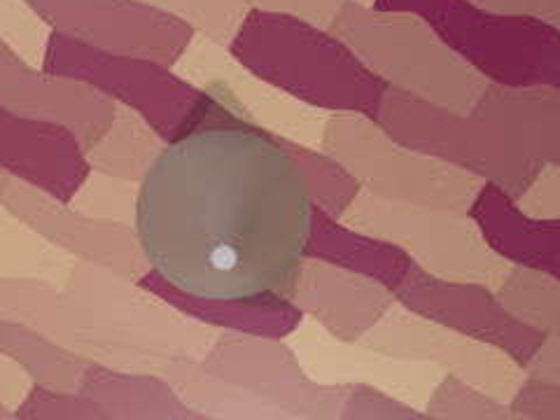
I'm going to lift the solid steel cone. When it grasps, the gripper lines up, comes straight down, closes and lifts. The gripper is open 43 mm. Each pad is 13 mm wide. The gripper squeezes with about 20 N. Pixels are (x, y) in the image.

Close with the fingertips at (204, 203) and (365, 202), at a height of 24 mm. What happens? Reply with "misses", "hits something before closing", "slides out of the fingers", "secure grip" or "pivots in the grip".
hits something before closing
